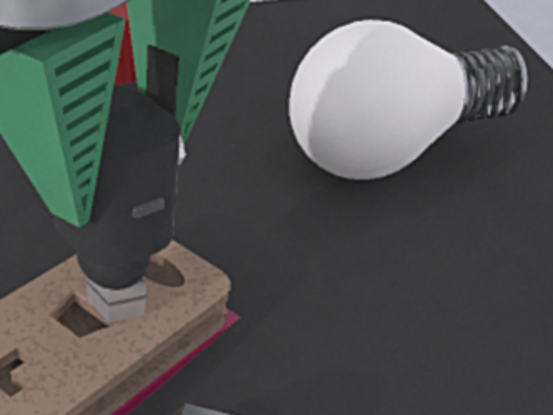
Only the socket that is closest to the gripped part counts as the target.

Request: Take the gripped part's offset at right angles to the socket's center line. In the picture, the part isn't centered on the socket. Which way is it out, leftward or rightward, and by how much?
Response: Rightward, 9.9 mm
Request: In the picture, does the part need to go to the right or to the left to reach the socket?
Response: It needs to go to the left.
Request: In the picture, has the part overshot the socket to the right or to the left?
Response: It has overshot to the right.
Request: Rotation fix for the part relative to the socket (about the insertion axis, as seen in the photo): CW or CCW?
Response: CCW
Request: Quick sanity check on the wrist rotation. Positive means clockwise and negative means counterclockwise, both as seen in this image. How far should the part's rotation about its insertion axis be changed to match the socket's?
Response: -12°
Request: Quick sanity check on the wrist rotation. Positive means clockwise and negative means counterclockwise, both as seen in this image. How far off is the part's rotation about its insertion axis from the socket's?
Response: 12°
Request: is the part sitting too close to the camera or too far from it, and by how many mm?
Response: too far from the camera, 4.0 mm
